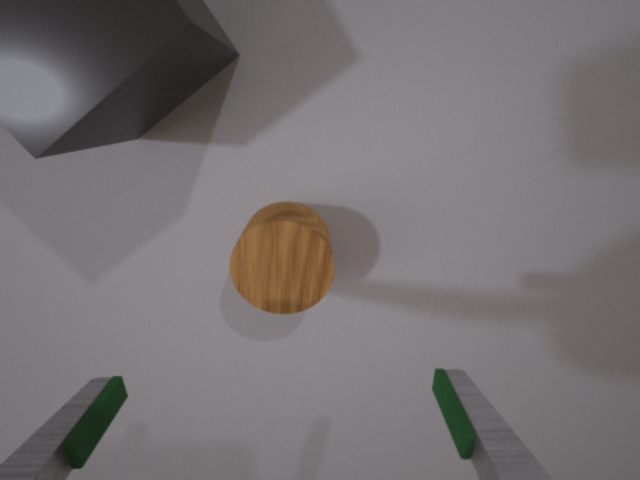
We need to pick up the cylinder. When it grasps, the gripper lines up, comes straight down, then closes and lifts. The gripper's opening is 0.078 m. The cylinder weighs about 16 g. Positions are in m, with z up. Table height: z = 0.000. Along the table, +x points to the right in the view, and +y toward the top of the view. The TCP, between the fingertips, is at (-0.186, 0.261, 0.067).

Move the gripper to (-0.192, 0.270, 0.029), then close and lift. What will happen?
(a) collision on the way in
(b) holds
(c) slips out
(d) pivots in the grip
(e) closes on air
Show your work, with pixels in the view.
Open fingertips: (160, 280) and (384, 276)
Their height above the table: 0.029 m
Way in: clear.
Between the pads: nothing. They close 0.005 m short of it.
Answer: e

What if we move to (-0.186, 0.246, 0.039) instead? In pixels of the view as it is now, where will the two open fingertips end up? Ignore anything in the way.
(179, 355) and (402, 350)
